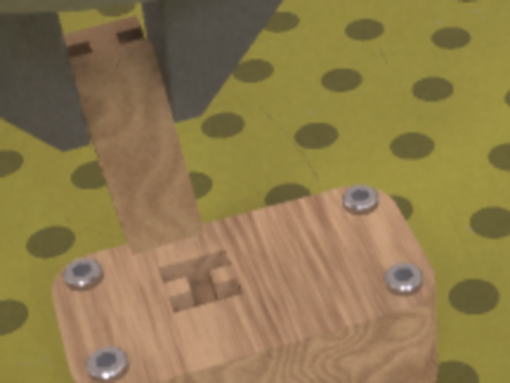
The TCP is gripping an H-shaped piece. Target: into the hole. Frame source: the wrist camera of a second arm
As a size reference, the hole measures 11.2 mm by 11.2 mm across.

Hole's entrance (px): [200, 280]
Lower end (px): [160, 224]
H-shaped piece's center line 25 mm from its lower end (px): [114, 75]
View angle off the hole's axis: 48°
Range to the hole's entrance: 19.2 cm
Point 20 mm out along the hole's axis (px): [177, 183]
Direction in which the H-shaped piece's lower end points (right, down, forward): [0.09, 0.74, 0.67]
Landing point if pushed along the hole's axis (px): [178, 296]
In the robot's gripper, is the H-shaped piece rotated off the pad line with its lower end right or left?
Right
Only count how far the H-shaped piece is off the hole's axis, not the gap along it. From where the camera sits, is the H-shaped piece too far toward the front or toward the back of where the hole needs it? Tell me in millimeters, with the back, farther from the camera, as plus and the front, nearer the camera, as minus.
-2.5 mm
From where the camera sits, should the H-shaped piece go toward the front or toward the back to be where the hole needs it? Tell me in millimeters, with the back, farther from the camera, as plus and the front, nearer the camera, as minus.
+2.5 mm
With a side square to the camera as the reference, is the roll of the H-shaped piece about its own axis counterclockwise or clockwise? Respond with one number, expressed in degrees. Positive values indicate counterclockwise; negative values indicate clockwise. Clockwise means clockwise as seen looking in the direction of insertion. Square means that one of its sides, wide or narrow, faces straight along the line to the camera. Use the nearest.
3
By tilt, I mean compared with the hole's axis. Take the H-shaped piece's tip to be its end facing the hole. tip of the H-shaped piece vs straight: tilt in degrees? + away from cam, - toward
-5°
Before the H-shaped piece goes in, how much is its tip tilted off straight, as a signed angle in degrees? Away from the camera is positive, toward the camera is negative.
-5°
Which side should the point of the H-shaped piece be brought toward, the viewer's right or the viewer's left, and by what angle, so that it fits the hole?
The viewer's left, 2°
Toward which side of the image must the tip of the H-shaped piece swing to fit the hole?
Left
